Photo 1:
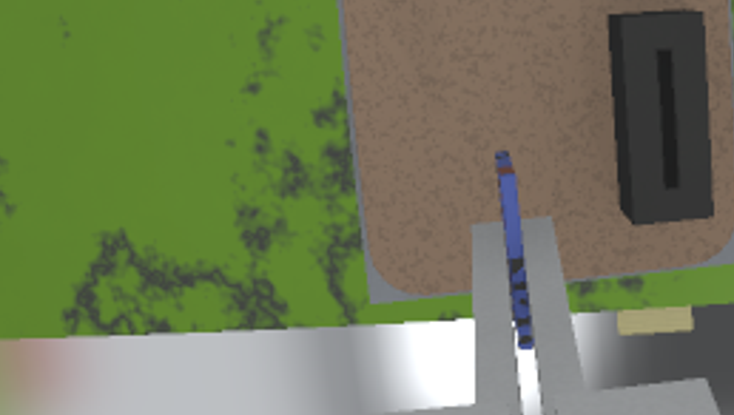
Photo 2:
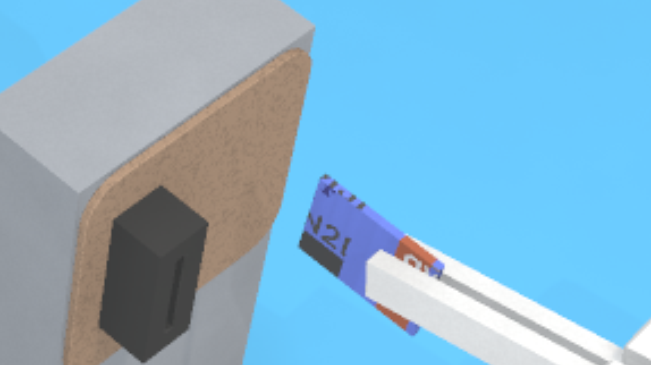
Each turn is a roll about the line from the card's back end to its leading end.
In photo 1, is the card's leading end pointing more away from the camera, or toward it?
away
